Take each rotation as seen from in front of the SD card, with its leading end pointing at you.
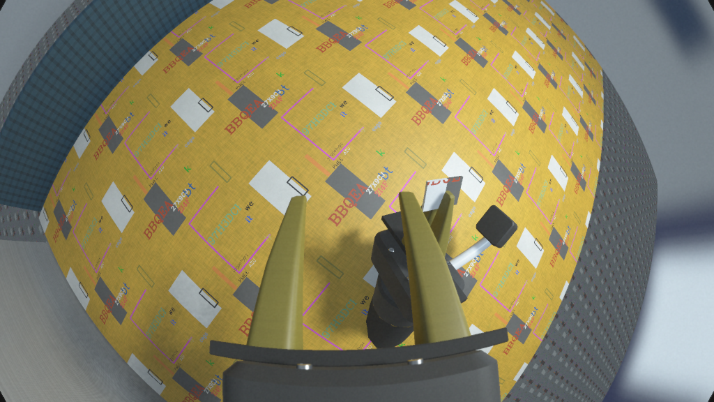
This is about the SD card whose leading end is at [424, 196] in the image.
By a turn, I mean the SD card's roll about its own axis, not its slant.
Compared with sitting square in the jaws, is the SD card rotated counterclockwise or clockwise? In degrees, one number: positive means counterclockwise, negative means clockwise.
8
